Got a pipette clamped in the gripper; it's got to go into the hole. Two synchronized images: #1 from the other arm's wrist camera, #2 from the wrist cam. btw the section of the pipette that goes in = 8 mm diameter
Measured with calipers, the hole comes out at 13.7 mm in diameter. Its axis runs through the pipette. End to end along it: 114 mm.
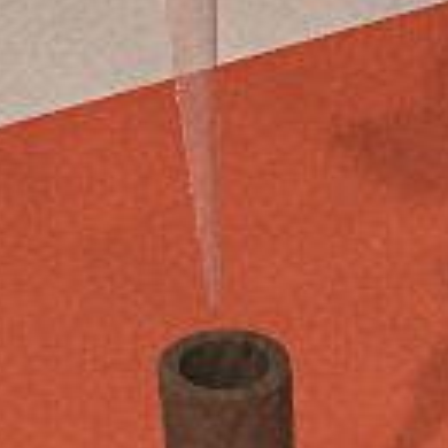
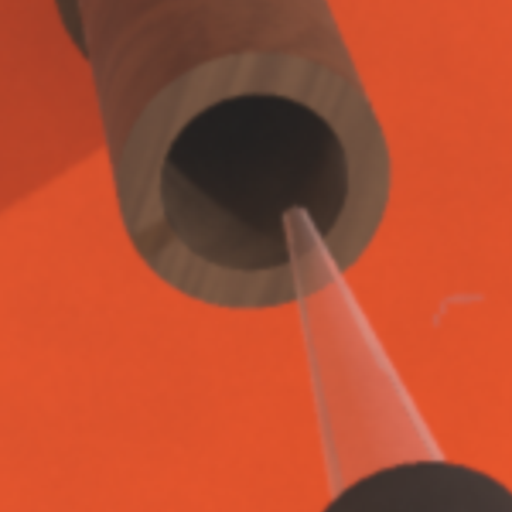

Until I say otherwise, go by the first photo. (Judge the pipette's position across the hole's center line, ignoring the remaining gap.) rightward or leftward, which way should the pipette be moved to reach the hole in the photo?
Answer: rightward

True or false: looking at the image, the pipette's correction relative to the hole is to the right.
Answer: True

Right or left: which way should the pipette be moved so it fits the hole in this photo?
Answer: right

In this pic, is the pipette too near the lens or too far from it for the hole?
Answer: Too near

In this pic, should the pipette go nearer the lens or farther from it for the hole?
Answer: Farther

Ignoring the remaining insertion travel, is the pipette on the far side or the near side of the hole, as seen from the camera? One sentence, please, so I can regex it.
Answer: It is on the near side.
